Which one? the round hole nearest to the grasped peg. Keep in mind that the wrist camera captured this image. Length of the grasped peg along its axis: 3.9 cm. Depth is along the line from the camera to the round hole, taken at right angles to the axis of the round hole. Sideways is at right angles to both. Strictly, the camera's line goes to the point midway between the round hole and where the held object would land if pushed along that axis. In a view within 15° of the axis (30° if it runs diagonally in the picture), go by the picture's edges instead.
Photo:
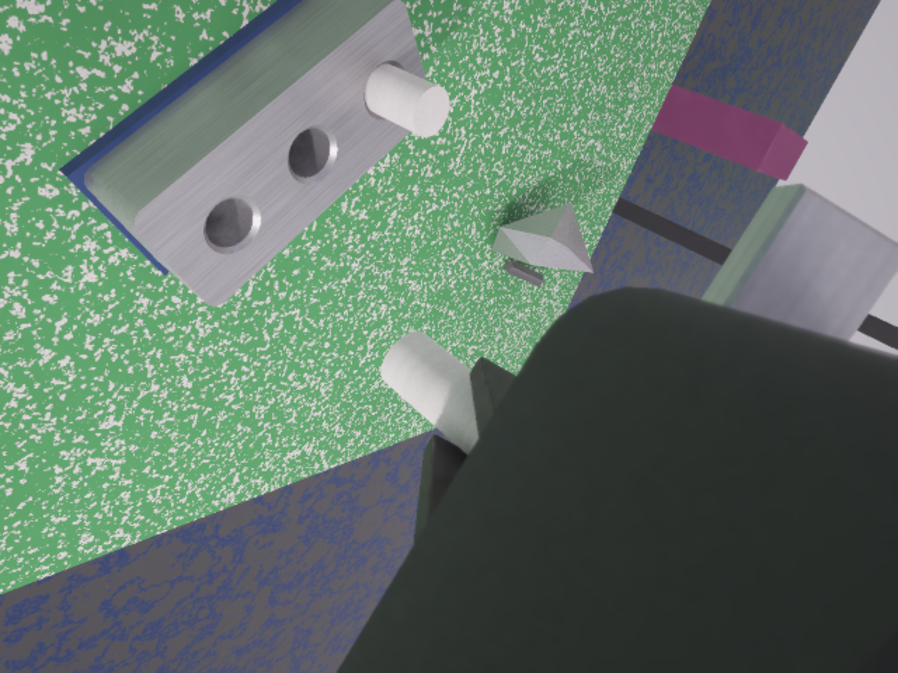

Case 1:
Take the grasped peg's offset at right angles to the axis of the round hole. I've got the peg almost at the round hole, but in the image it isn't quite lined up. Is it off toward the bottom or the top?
bottom

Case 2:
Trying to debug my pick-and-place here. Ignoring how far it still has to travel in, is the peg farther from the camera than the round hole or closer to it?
Farther

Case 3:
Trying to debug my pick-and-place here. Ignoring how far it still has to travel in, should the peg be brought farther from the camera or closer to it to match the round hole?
Closer

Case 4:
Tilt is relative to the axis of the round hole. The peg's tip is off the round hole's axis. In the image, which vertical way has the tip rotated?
Up

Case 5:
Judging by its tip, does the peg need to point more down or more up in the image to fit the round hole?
down

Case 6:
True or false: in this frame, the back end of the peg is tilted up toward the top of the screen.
False
